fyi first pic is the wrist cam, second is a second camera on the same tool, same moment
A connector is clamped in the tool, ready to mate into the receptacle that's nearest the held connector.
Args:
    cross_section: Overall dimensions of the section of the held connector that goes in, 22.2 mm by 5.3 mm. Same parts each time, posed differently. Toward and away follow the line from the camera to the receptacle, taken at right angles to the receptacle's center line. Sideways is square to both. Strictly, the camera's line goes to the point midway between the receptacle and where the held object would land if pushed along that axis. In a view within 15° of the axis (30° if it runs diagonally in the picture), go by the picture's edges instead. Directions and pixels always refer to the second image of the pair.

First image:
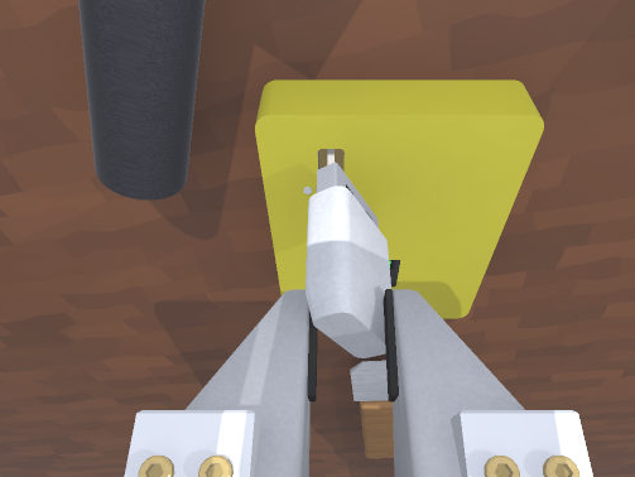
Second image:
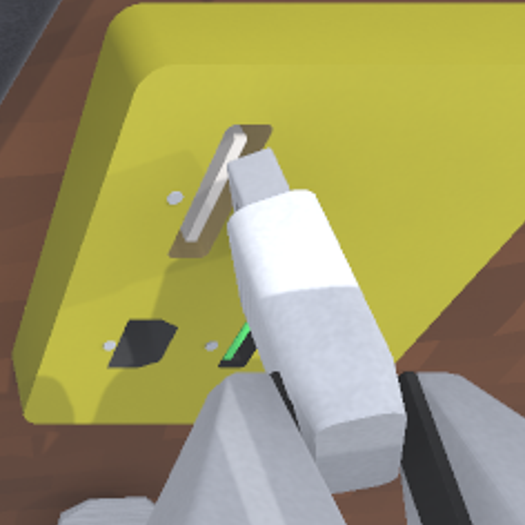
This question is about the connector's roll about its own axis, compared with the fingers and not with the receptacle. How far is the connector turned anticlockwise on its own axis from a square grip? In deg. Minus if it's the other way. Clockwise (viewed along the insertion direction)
30
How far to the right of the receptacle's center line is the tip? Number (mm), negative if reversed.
3.5
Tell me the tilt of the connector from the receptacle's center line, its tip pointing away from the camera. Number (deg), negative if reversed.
-5
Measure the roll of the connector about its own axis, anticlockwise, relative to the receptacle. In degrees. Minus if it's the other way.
30
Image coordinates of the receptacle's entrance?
(216, 196)
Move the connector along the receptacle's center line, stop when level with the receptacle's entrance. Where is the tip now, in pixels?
(248, 195)

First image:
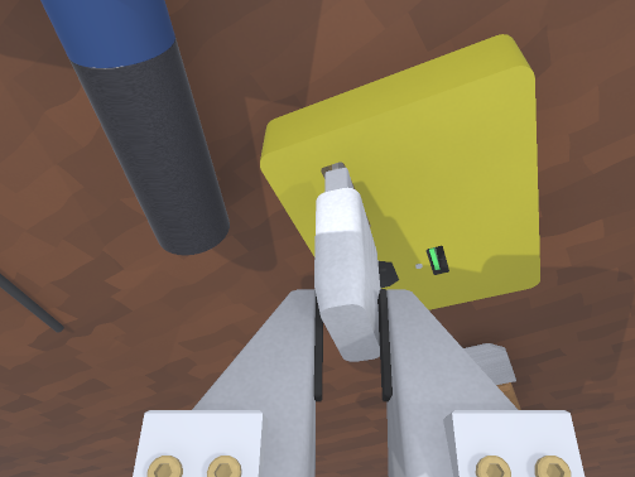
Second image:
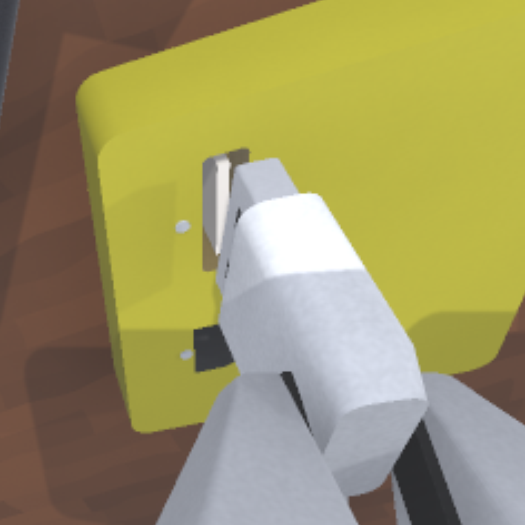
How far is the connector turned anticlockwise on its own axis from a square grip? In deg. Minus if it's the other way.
15
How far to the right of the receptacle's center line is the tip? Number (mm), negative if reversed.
1.7
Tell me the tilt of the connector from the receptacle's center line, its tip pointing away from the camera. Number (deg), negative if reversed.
-1
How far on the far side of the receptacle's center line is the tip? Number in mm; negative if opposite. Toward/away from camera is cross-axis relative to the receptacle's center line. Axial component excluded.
-2.2
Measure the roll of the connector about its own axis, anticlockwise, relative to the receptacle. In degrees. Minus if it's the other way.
-6
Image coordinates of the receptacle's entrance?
(224, 214)
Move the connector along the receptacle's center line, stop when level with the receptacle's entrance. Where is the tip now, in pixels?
(231, 199)

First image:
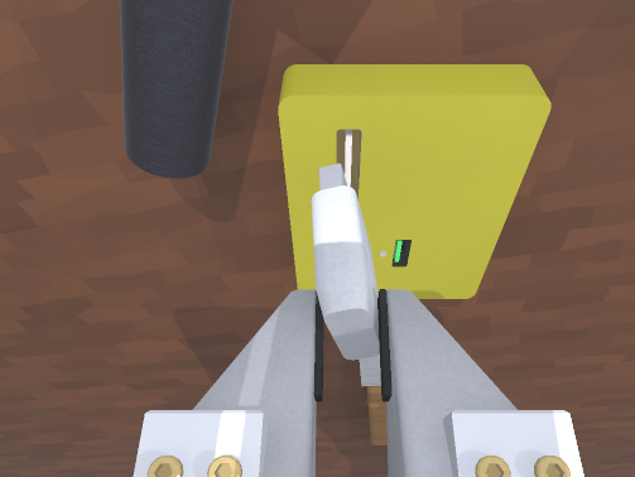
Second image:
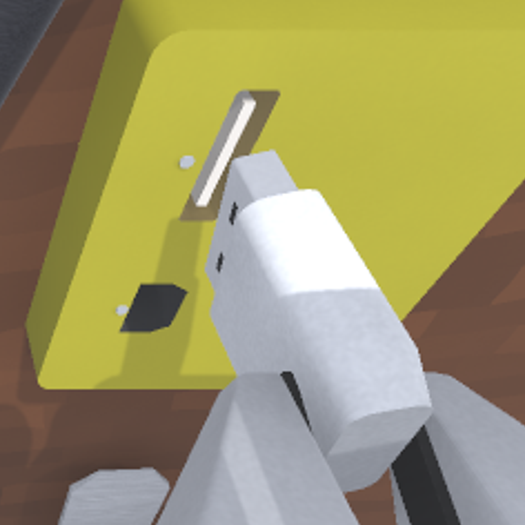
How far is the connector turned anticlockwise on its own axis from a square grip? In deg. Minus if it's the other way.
14
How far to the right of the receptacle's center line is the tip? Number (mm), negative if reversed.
-1.9
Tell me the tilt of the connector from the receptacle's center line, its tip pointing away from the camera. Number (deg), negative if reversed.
-6
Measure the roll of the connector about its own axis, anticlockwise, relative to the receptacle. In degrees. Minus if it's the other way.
14
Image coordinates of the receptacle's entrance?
(225, 160)
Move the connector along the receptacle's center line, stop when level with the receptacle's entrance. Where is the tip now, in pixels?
(210, 163)

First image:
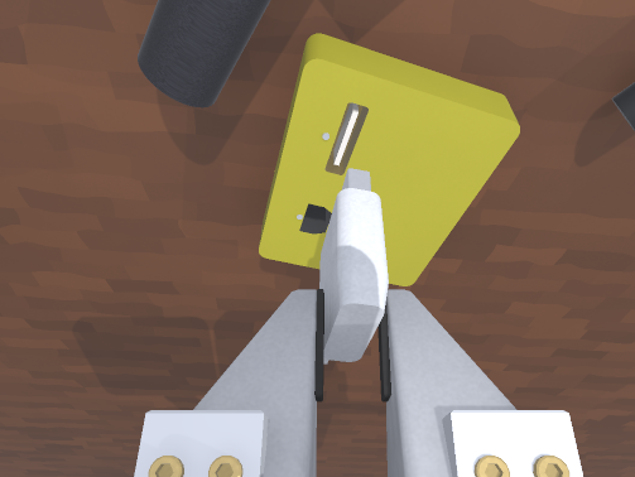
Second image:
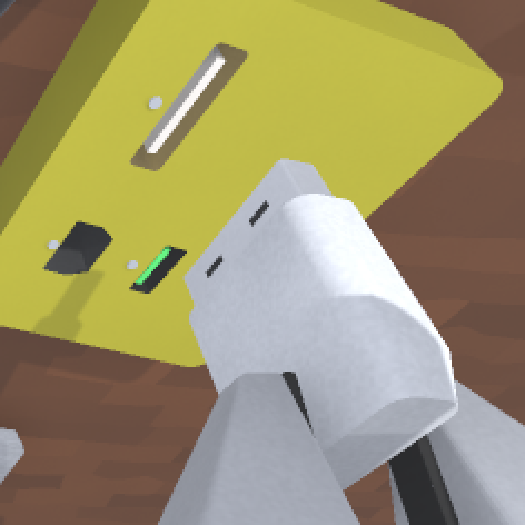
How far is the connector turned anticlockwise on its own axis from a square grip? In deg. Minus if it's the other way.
-12
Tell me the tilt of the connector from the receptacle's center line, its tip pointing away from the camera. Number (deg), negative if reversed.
0
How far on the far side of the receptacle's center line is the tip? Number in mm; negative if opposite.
0.4
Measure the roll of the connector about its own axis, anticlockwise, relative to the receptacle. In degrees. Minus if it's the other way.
5
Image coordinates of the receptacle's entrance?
(185, 111)
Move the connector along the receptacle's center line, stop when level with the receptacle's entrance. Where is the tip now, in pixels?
(186, 113)

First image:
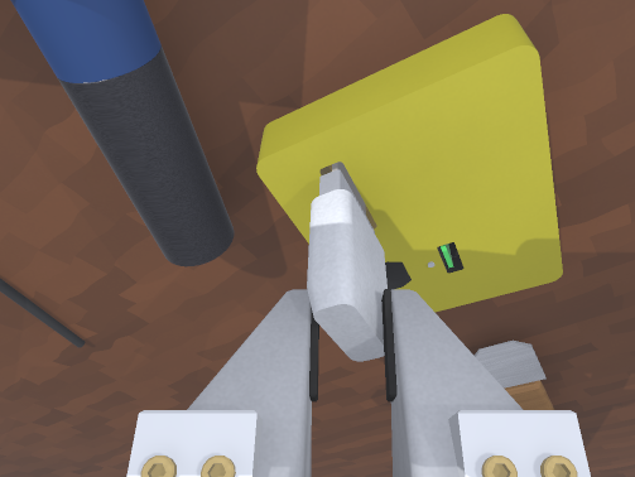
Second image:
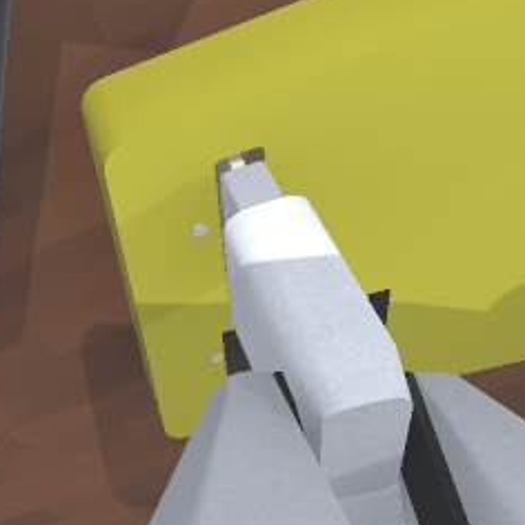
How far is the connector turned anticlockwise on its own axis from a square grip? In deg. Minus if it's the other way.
26
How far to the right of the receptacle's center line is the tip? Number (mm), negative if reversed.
-0.3
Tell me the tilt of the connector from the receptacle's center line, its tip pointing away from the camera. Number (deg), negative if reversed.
0
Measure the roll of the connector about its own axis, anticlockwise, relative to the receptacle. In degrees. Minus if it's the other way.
0
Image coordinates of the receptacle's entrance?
(243, 215)
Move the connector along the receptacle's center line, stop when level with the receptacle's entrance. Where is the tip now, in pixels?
(240, 216)
